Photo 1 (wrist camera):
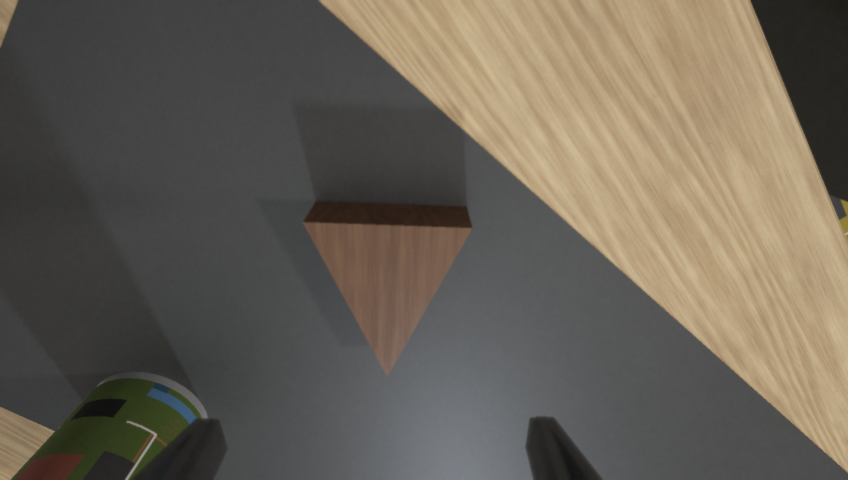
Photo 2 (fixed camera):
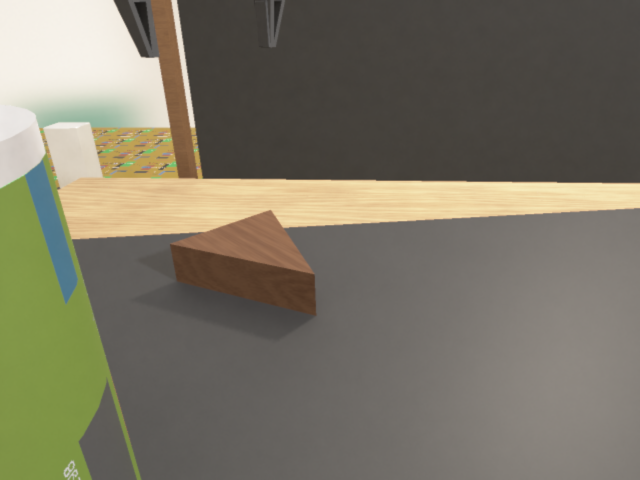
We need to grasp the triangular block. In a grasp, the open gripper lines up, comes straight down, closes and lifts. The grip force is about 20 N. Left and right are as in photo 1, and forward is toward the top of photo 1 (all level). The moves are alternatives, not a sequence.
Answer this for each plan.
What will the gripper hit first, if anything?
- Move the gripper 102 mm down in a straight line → The triangular block
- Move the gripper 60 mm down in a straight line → Nothing
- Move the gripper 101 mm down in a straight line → The triangular block
